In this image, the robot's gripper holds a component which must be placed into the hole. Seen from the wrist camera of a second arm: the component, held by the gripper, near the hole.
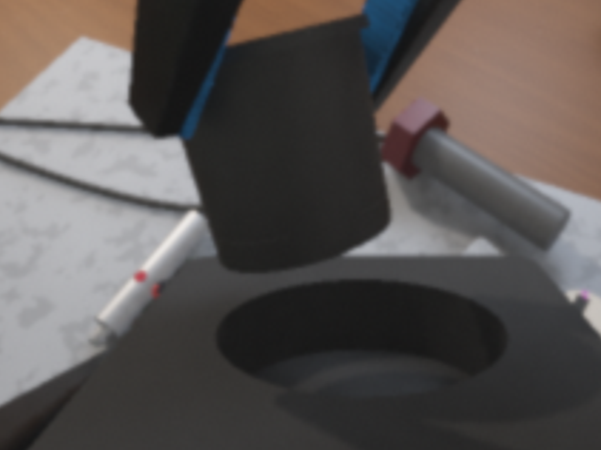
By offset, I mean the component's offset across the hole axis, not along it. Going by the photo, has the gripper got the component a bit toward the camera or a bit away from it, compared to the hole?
A bit away from the camera, 5.4 mm.

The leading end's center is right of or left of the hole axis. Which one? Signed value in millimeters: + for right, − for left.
-7.4

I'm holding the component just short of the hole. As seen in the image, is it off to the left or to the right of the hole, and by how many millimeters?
To the left, 7.4 mm

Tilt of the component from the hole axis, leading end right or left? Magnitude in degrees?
Right, 13 degrees

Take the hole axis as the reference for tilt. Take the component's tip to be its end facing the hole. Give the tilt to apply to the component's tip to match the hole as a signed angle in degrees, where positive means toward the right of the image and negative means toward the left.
-13°

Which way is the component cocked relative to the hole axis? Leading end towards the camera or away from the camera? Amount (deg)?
Away, 3 degrees

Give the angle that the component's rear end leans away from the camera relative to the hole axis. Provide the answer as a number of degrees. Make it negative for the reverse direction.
-3
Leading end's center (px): (306, 235)
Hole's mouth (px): (360, 325)
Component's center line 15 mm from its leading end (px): (281, 133)
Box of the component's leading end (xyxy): [219, 204, 391, 273]
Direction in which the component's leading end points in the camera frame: [0.23, 0.97, 0.07]
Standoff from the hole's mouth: 10.8 mm
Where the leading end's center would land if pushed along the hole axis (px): (306, 311)
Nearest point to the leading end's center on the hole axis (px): (359, 245)
